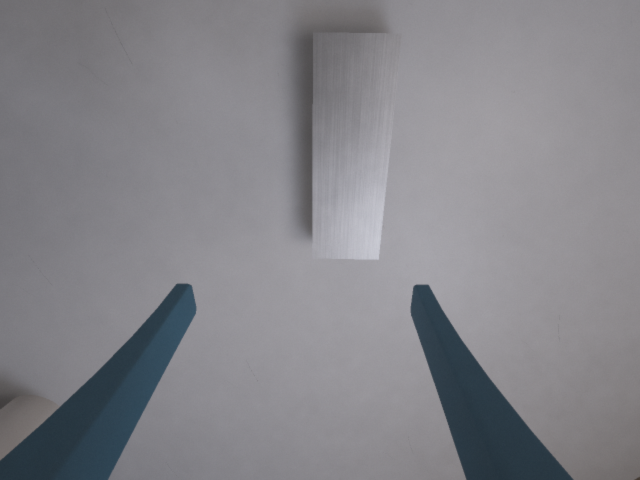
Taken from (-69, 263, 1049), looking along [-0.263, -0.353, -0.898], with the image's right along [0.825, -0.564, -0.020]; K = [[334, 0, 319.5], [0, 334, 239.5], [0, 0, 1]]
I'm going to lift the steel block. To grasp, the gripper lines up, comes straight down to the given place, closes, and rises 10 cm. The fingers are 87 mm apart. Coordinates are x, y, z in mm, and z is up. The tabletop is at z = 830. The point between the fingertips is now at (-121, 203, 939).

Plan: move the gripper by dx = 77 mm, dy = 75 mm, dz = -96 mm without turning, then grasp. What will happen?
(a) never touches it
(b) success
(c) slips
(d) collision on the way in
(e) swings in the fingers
c

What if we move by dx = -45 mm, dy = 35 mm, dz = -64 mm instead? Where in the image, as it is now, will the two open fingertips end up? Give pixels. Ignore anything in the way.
(134, 225) and (285, 225)

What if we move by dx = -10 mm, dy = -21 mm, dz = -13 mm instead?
(220, 322) and (407, 323)
